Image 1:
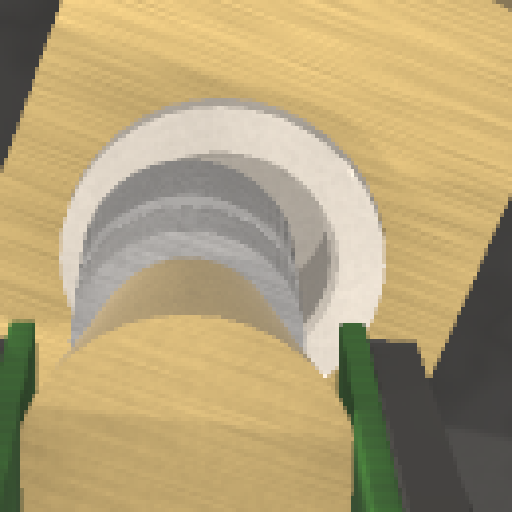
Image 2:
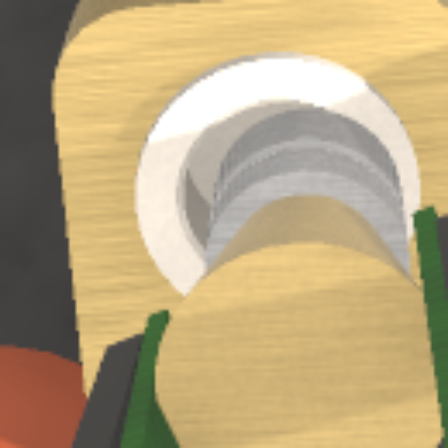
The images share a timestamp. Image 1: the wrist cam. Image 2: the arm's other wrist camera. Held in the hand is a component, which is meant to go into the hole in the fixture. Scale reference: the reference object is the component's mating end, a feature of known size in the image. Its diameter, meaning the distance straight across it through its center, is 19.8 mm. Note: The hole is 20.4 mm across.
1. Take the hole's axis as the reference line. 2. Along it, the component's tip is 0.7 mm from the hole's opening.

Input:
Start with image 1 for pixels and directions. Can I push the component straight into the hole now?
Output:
No. Tilt the component's rear end 4° left, pivoting on its tip. Shift the component 3.2 mm right. Then guide it straight in.
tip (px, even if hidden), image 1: (188, 256)
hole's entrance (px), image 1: (221, 262)
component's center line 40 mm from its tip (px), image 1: (186, 455)
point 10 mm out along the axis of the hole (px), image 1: (215, 304)
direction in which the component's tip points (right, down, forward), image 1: [0.00, -0.30, 0.95]
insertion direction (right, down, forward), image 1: [0.07, -0.30, 0.95]
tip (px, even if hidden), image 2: (308, 193)
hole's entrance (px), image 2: (278, 196)
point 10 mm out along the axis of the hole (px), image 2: (282, 230)
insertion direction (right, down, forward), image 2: [-0.06, -0.27, 0.96]
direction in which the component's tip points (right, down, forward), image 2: [0.00, -0.30, 0.95]
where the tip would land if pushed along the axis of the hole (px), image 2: (307, 191)
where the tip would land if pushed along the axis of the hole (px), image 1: (188, 253)
